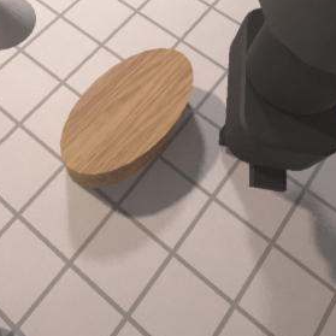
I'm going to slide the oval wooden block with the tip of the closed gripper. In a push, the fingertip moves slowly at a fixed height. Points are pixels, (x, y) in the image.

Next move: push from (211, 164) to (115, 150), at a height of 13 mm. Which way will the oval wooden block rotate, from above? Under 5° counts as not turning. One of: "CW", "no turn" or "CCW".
CW

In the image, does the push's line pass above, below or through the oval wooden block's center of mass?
Below it

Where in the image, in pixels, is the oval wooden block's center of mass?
(128, 117)

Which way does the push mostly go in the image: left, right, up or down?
left
